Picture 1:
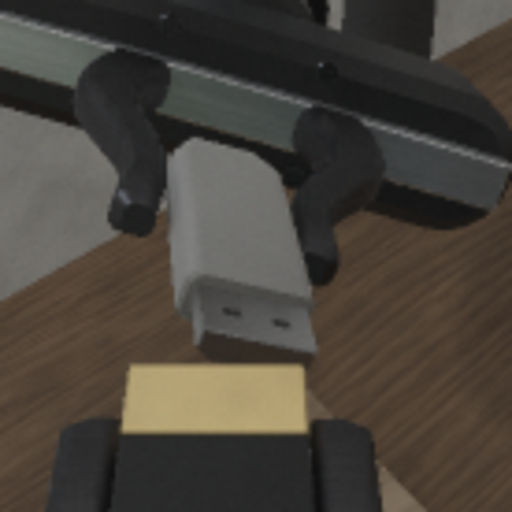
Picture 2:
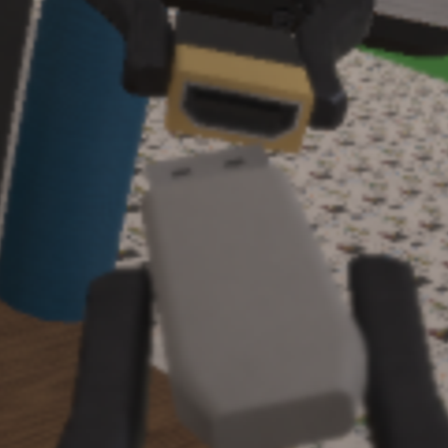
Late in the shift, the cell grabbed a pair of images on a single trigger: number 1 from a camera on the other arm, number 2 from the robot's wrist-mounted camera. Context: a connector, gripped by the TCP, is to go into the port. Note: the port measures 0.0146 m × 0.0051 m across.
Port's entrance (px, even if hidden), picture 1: (217, 397)
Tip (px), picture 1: (255, 355)
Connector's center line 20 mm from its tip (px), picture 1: (237, 259)
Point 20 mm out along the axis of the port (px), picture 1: (221, 287)
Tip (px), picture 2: (205, 168)
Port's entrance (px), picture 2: (239, 113)
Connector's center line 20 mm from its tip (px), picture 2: (231, 254)
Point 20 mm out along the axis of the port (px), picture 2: (249, 182)
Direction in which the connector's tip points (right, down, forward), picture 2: [-0.18, -0.36, 0.91]
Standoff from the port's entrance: 1.12 cm
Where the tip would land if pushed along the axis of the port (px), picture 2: (203, 131)
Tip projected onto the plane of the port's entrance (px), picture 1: (255, 421)
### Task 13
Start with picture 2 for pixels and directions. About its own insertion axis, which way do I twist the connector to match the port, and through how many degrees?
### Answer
Clockwise, through 20 degrees.
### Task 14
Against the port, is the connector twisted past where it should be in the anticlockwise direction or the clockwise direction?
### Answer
anticlockwise
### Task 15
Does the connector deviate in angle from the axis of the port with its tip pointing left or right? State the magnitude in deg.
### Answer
6° left
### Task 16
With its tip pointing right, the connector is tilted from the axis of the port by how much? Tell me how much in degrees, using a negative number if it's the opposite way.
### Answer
-6
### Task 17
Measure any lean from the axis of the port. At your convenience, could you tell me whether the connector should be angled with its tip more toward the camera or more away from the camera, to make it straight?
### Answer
Away
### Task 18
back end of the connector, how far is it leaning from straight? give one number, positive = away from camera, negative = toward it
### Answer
+2°
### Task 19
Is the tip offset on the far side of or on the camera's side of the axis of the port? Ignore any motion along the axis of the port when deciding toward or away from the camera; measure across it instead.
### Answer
Far side
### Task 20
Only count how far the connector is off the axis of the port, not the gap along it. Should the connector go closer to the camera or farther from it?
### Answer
Closer
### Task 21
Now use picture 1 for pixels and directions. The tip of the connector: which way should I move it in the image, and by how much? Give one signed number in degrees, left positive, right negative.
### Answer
6°
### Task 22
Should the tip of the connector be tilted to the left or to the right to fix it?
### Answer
The tip should be tilted to the left.
